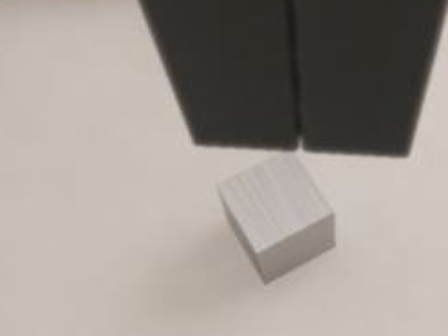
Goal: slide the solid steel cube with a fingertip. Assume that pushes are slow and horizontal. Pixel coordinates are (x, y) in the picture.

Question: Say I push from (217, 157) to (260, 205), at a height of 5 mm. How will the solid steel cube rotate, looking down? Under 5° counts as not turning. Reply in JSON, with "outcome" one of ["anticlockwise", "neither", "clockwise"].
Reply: {"outcome": "neither"}
